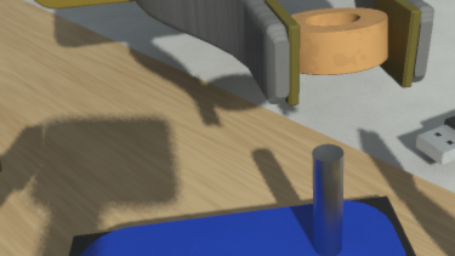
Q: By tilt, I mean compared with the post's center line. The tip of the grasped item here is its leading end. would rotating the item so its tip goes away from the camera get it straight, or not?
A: yes
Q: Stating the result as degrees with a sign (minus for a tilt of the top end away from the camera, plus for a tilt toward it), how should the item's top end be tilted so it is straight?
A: +9°
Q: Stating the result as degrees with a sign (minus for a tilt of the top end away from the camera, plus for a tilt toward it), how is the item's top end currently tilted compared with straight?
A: -9°
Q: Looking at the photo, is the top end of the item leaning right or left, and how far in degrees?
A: Left, 3°
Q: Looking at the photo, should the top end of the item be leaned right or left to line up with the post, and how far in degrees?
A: Right, 3°
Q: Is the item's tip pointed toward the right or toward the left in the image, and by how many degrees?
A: Toward the right, 3°
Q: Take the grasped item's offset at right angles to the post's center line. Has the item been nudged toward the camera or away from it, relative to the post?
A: Away from it
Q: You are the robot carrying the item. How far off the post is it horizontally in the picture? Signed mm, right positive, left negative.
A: +1 mm
